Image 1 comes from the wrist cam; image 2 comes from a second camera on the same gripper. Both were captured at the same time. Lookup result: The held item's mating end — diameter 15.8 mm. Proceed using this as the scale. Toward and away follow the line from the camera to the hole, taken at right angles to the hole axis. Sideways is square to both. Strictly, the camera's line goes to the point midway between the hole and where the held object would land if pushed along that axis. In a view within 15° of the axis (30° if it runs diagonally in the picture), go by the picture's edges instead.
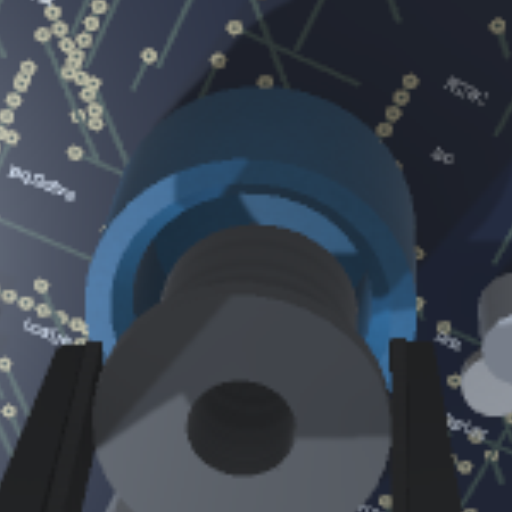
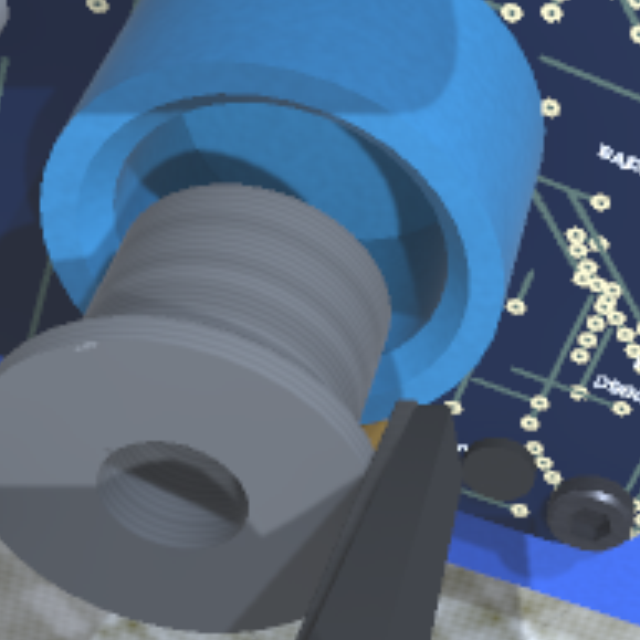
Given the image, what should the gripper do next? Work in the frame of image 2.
It's lined up and straight, so push it straight in.
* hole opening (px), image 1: [250, 312]
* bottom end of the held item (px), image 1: [259, 313]
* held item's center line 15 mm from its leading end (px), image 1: [244, 410]
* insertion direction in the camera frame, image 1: [0.01, -0.36, 0.93]
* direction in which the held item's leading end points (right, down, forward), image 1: [0.01, -0.36, 0.93]
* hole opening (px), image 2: [276, 258]
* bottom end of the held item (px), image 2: [256, 294]
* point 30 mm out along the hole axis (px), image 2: [124, 625]
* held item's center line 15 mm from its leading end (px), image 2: [186, 464]
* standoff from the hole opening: 0.22 cm
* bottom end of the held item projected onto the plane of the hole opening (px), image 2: [265, 272]
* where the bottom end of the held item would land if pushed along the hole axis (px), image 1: [261, 301]
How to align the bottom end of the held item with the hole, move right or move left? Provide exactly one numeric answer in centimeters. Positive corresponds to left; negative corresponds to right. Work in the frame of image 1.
0.07
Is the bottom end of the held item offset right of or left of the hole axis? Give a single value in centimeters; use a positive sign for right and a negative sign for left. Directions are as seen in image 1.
0.07
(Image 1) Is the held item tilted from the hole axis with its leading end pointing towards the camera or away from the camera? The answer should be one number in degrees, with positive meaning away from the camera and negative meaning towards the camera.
0
